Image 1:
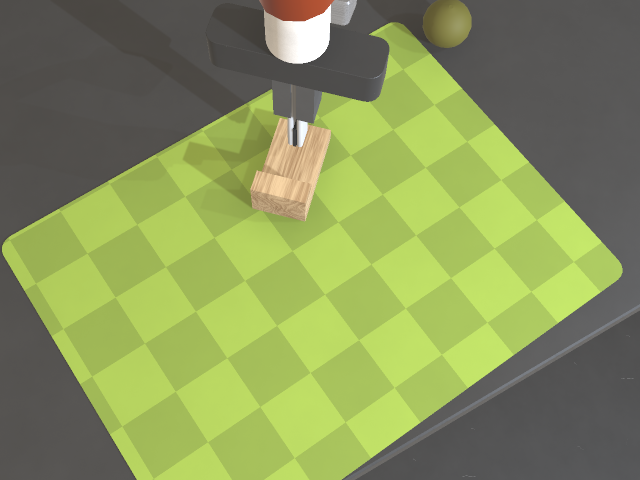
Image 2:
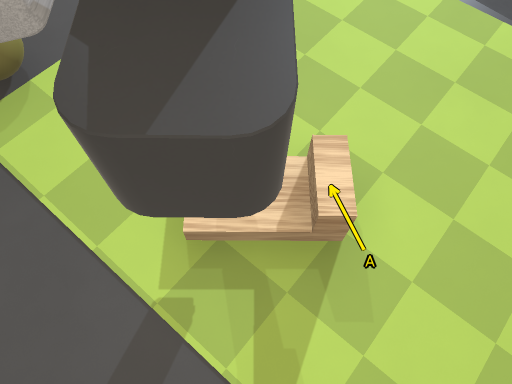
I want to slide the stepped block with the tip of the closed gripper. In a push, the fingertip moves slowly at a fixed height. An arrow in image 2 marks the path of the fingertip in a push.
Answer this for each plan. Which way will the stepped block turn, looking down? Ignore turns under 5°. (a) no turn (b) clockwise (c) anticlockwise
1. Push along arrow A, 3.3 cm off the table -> c
